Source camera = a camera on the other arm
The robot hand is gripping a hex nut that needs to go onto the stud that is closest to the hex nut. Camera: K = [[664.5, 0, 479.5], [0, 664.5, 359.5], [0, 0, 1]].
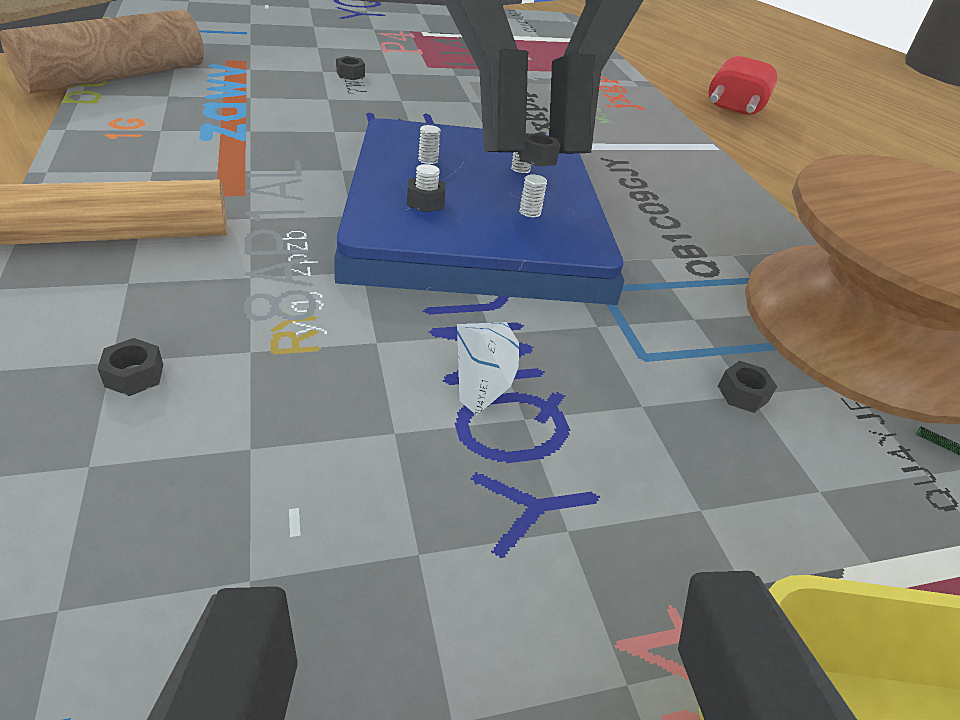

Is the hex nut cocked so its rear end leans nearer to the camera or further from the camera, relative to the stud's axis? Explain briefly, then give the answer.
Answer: Leading end at (536, 159)
10 mm back along its center line: (542, 130)
If it were straight, that would be at (541, 130)
The difference has a component of 0.4 px further from the camera
At about 0.98 px/mm, that's 0.4 / 0.98 = 0.4 mm
Its rear end leans asin(0.4 / 10) = 2° that way, so its leading end points nearer to the camera
So: Further
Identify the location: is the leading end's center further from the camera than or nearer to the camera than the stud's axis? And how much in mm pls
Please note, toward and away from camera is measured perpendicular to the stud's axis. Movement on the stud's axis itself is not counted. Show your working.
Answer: Leading end at (536, 159), stud at (536, 178)
Gap along the axis ≈ 4.1 mm
Pushed straight on, it lands at (534, 170)
Its miss has a component of 7.9 px further from the camera
Scale that way ≈ 1.11 px/mm
Offset = 7.9 / 1.11 = 7.1 mm
So: 7.1 mm further
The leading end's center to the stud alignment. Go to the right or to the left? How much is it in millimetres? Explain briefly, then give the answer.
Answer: Leading end at (536, 159), stud at (536, 178)
Gap along the axis ≈ 4.1 mm
Pushed straight on, it lands at (534, 170)
Its miss has a component of 2.5 px to the left
Scale that way ≈ 2.89 px/mm
Offset = 2.5 / 2.89 = 0.9 mm
So: 0.9 mm right
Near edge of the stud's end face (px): (535, 183)
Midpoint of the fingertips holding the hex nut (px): (537, 152)
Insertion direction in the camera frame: [-0.11, 0.78, 0.61]
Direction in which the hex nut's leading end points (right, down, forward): [-0.14, 0.80, 0.58]
